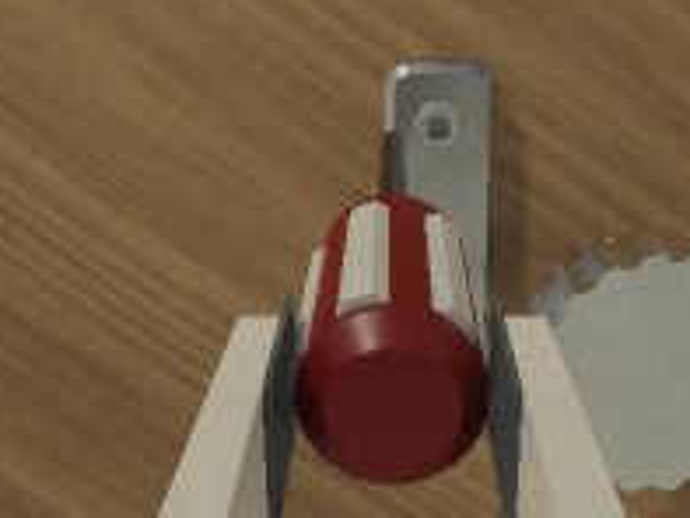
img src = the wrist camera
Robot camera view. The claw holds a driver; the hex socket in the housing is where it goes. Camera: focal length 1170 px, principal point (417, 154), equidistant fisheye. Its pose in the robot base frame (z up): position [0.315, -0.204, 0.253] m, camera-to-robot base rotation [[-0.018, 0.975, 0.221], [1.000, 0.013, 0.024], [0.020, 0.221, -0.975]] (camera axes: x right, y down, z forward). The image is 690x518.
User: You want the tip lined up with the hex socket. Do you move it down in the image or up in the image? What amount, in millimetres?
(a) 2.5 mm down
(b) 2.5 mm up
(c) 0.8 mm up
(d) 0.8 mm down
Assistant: b

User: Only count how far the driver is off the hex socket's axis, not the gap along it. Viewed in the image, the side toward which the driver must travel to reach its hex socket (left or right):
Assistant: Right

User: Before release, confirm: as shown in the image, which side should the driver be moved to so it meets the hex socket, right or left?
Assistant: Right

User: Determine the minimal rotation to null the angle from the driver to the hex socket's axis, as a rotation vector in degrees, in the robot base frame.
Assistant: [0, 0, 0]

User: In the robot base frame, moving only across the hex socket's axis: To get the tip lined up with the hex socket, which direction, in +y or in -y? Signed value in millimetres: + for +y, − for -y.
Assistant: 9.5

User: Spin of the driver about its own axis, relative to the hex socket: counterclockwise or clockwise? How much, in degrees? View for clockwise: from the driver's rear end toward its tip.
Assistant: Unclear from this view: probably between 4.0° counterclockwise and 40.0° counterclockwise. I'd look again from closer, or from another side.

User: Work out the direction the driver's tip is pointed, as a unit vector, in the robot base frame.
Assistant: [0.00, 0.00, -1.00]

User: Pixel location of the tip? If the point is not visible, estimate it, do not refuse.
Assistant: (392, 140)

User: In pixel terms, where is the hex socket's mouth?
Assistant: (438, 128)

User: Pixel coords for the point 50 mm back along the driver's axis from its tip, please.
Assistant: (392, 203)

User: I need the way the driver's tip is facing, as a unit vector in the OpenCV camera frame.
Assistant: [-0.02, -0.22, 0.98]

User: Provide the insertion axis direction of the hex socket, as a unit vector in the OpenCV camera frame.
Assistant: [-0.02, -0.22, 0.98]

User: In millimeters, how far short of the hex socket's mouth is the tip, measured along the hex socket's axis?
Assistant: Unclear when looking along the axis: probably 0 to 20 mm. A side view would settle it.

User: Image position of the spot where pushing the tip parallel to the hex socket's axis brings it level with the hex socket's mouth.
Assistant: (392, 140)
